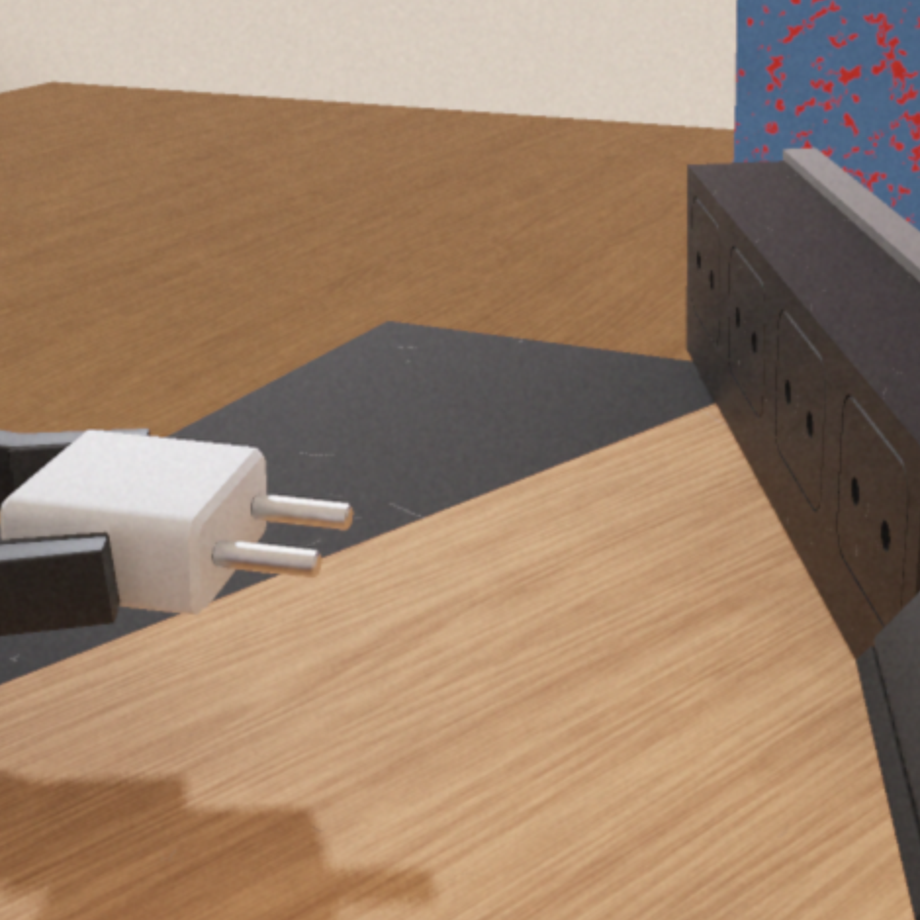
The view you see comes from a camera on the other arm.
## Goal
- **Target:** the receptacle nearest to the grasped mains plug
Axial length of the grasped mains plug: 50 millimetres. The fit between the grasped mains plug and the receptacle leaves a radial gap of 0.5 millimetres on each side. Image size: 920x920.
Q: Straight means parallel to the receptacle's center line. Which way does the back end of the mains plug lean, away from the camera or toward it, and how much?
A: Away from the camera, 10.9 degrees.
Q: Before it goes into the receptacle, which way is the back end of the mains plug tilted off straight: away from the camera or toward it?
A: The back end is tilted 10.9° away from the camera.
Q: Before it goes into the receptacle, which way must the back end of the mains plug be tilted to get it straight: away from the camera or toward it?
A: The back end must be tilted 10.9° toward the camera.
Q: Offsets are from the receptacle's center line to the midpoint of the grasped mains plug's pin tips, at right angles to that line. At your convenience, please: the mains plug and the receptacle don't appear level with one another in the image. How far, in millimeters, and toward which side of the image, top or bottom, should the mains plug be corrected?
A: Toward the bottom, 1.3 mm
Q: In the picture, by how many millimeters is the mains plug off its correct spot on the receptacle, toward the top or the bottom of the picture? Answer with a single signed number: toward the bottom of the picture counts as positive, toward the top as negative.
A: -1.3 mm
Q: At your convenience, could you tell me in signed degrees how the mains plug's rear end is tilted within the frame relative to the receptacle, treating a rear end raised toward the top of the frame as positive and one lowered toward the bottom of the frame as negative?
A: +10.0°
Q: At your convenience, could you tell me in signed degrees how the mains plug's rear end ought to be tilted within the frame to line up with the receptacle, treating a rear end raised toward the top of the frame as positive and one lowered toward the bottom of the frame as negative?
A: -10.0°
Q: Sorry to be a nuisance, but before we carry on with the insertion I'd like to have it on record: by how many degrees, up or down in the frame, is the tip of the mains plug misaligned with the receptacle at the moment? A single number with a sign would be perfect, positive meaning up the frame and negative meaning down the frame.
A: -10.0°
